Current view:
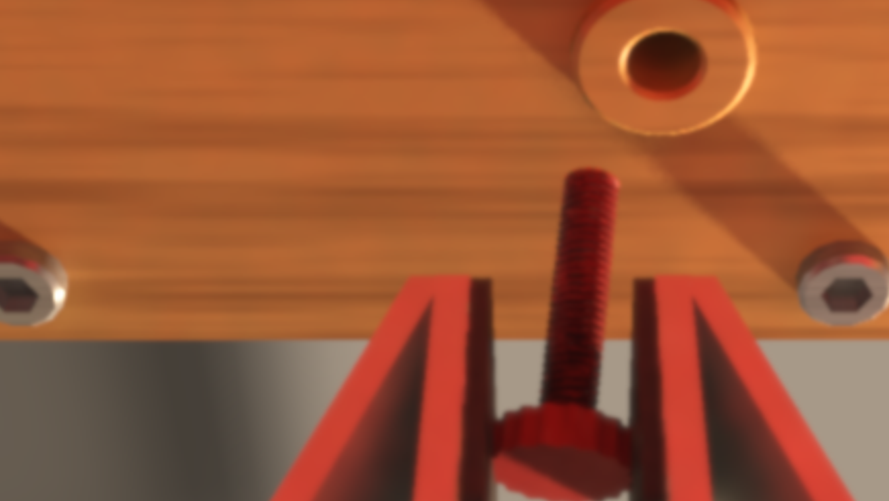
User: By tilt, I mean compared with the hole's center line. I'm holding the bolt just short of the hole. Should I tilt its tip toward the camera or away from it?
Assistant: Away from the camera.

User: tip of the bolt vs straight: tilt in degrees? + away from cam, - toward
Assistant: -18.3°

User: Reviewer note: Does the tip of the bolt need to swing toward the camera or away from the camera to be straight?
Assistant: The tip needs to swing 18.3° away from the camera.

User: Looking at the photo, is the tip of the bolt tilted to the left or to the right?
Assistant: To the right.

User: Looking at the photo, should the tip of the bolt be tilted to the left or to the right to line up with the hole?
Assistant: To the left.

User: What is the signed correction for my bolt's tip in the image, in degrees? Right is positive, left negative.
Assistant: -6.6°

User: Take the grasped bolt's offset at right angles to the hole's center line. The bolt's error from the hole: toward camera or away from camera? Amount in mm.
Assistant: Away from camera, 2 mm.

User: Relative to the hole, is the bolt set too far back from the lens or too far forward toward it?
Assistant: Too far back from the lens, 2 mm.

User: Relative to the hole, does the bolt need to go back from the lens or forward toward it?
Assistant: Forward toward the lens, 2 mm.

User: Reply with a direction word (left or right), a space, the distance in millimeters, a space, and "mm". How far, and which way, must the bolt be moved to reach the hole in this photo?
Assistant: right 4 mm

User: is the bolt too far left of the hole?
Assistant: yes

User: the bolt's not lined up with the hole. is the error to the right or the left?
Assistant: to the left
